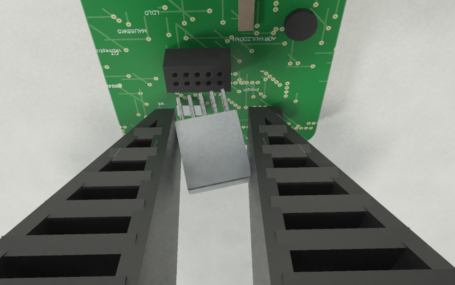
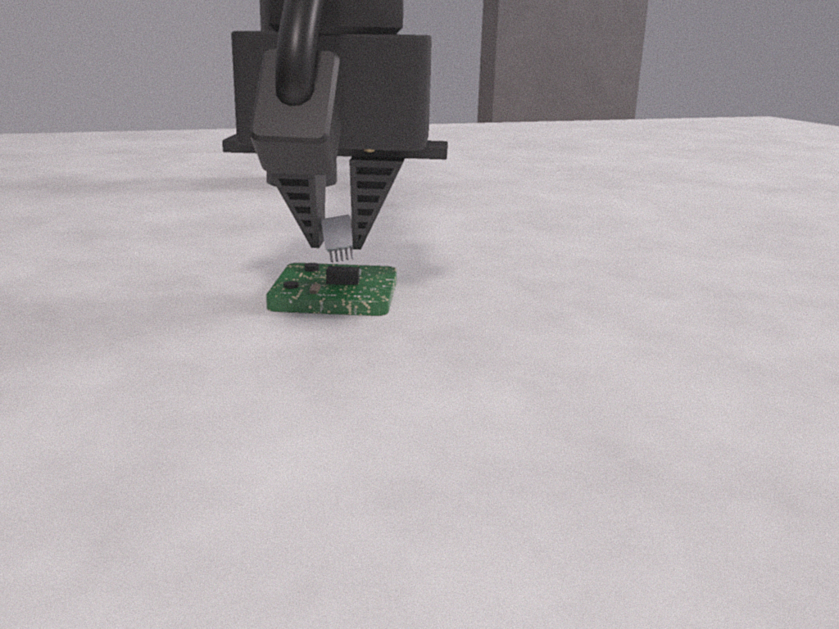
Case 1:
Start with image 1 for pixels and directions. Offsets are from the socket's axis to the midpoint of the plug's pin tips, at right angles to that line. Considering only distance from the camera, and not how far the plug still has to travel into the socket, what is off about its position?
It is too far from the camera

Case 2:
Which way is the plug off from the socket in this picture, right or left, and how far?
Right, 0.8 mm

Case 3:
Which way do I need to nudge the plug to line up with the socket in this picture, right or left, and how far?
Left, 0.8 mm

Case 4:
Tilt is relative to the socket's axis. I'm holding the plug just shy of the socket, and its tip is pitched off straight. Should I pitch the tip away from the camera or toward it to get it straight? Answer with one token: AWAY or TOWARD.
AWAY

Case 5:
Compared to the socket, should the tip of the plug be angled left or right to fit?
Right.

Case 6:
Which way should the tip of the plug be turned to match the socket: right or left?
Right

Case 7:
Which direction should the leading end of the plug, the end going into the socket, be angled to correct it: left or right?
right
